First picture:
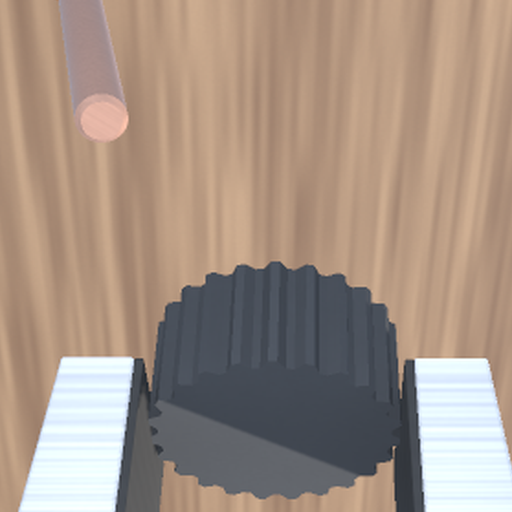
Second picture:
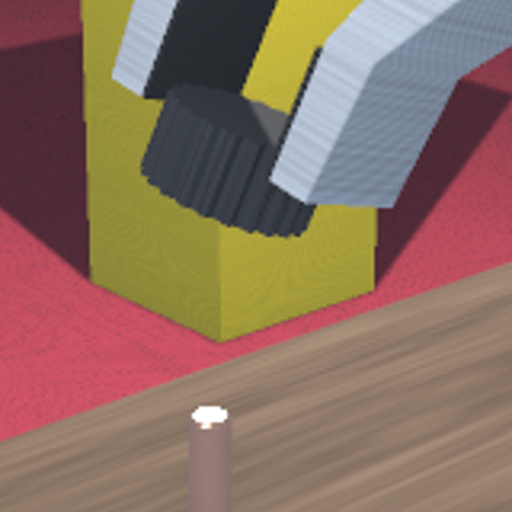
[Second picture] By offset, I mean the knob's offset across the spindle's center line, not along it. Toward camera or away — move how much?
25.3 mm toward the camera.
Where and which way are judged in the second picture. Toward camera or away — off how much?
25.3 mm away from the camera.
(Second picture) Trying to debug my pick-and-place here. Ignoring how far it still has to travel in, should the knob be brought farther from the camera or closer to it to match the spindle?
Closer
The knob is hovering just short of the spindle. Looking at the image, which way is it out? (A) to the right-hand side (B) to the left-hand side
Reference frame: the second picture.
A
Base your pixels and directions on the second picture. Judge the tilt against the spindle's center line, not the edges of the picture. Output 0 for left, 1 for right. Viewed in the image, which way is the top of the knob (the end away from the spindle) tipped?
1
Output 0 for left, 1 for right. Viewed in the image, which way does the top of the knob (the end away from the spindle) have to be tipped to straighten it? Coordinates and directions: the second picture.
0
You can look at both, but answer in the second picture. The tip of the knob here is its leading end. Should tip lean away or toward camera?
away
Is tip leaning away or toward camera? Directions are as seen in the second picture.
toward
